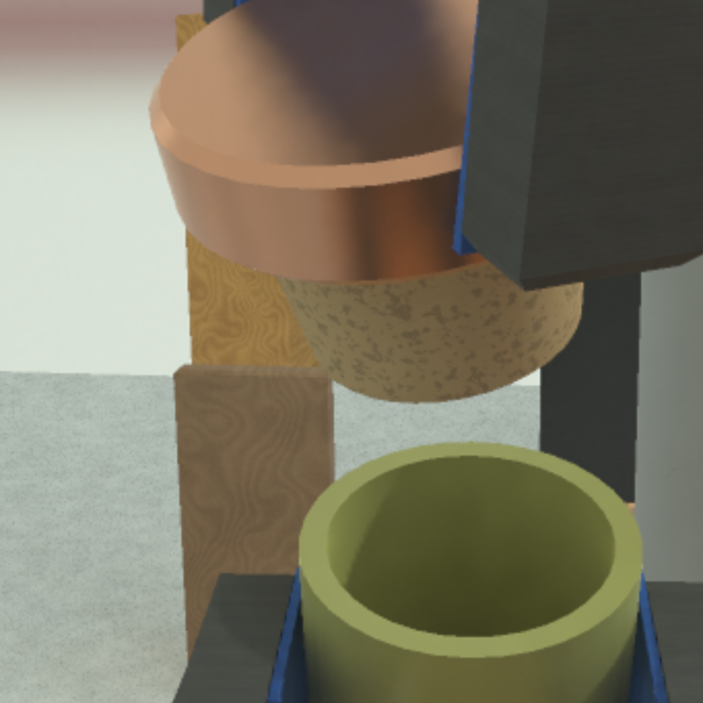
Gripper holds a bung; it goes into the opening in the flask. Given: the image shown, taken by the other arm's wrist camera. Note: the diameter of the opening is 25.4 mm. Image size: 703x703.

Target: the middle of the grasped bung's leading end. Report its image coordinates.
[446, 318]
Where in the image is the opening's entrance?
[470, 539]
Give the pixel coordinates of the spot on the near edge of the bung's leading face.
[446, 401]
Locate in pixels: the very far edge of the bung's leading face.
[446, 245]
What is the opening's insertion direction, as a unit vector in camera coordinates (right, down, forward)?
[-0.01, 0.85, 0.53]
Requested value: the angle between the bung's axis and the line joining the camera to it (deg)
56°
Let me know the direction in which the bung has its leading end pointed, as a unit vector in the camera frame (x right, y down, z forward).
[0.15, 0.79, 0.60]
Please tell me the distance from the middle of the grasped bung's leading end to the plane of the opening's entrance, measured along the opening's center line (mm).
23.0 mm
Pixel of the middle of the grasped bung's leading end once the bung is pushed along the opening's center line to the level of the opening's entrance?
[444, 547]
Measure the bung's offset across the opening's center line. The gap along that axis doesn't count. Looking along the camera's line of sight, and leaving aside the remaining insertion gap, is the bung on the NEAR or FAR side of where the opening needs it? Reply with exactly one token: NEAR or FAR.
NEAR
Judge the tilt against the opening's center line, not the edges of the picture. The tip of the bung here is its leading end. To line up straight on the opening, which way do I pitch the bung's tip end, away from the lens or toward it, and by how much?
Toward the lens, 5°
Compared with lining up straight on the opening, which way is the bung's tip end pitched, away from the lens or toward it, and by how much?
Away from the lens, 5°
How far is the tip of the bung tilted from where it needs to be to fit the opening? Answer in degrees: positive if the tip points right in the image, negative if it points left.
+9°
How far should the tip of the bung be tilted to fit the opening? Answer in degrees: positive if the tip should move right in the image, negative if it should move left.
-9°
